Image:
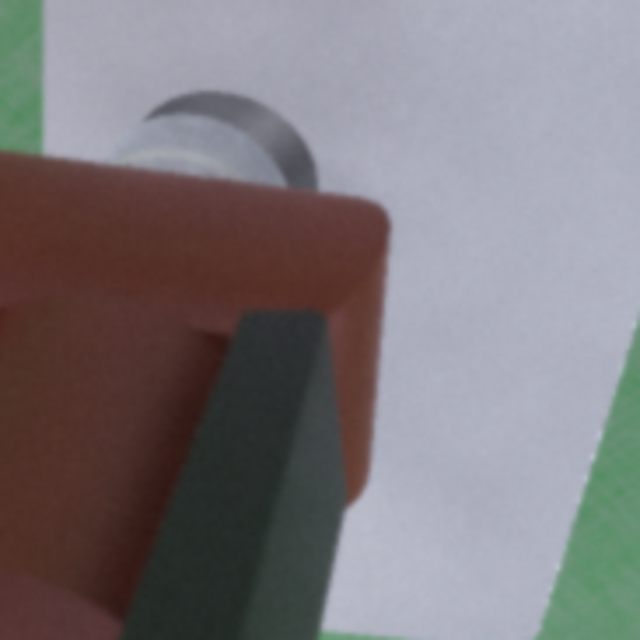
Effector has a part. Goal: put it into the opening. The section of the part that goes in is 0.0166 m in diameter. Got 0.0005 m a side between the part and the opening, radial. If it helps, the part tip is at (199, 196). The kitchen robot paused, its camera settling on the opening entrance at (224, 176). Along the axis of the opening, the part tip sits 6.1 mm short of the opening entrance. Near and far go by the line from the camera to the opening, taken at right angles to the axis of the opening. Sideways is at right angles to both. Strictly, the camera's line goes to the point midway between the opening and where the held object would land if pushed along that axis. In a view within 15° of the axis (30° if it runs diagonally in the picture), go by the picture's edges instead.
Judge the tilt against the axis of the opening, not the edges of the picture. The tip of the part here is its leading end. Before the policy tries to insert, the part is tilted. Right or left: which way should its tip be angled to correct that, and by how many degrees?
Left, 3 degrees
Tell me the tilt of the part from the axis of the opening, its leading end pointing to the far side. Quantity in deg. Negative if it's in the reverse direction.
3
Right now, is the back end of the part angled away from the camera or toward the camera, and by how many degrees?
Toward the camera, 3 degrees
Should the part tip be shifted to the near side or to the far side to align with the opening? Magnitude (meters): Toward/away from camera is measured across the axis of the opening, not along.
0.001 m to the far side
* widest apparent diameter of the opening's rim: 193 px
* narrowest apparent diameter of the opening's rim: 158 px
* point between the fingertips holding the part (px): (107, 412)
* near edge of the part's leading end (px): (219, 120)
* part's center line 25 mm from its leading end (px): (140, 337)
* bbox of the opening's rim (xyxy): [128, 91, 317, 255]
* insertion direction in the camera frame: [-0.10, -0.65, 0.76]
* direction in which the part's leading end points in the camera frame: [-0.07, -0.59, 0.80]
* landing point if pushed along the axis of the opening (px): (207, 164)
